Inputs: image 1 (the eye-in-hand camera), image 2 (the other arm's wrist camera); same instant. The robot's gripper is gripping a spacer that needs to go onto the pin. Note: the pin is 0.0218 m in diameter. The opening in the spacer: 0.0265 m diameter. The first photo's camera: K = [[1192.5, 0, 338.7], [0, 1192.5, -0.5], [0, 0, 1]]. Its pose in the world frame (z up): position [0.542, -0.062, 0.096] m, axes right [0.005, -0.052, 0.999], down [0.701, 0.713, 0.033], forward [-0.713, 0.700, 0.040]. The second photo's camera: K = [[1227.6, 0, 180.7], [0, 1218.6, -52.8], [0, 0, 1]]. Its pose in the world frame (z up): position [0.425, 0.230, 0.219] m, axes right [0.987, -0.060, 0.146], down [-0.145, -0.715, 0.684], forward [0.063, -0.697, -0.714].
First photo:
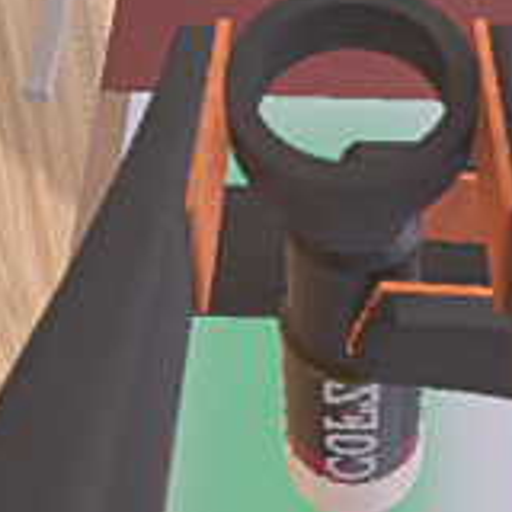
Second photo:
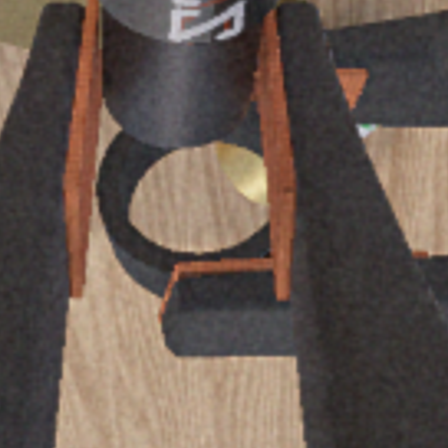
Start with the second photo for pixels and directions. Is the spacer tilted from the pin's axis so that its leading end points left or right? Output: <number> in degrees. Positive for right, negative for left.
-10
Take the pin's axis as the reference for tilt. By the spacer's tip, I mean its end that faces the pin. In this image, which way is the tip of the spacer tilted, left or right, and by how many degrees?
Left, 10 degrees
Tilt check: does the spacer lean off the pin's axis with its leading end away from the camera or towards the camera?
towards
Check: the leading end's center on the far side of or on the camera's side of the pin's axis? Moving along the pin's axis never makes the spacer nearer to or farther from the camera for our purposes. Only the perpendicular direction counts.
far side
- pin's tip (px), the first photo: [353, 209]
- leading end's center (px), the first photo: [351, 123]
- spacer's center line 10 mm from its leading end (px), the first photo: [351, 79]
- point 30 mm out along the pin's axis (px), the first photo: [354, 65]
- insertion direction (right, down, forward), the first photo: [0.01, 0.78, 0.62]
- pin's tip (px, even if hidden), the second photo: [176, 94]
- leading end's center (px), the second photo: [201, 177]
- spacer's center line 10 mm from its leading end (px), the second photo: [207, 208]
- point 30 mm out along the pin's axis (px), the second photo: [167, 203]
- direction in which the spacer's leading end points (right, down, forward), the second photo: [-0.12, -0.66, -0.74]
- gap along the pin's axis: 23.8 mm
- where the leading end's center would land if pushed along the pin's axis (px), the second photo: [211, 88]
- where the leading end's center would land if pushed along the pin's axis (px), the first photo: [351, 235]
